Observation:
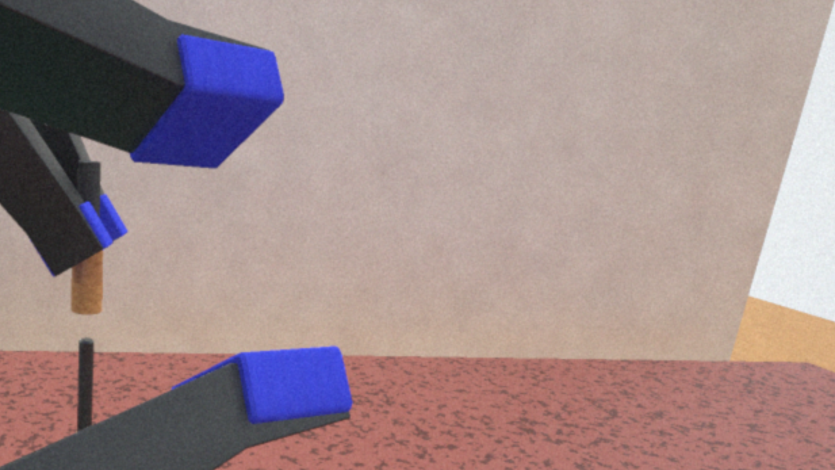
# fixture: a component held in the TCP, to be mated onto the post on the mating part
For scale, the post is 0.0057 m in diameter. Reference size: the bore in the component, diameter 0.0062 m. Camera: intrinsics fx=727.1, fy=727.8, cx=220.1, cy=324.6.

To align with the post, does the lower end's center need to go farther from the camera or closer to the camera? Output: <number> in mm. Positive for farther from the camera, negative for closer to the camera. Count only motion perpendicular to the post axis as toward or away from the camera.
0.0

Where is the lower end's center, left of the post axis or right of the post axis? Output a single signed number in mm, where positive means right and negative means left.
-0.2

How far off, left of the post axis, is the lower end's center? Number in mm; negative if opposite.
+0.2

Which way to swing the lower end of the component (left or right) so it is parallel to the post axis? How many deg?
0 deg
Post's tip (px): (86, 339)
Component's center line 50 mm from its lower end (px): (89, 173)
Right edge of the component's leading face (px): (102, 311)
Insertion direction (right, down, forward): [-0.07, 0.96, 0.29]
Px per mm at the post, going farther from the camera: 0.8
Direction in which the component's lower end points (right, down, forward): [-0.07, 0.95, 0.29]
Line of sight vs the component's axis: 74 deg
